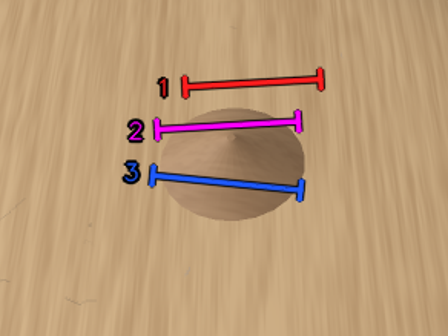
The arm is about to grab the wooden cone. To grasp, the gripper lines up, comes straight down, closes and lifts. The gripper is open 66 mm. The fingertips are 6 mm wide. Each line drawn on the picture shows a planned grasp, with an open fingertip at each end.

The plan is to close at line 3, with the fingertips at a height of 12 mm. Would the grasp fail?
Yes
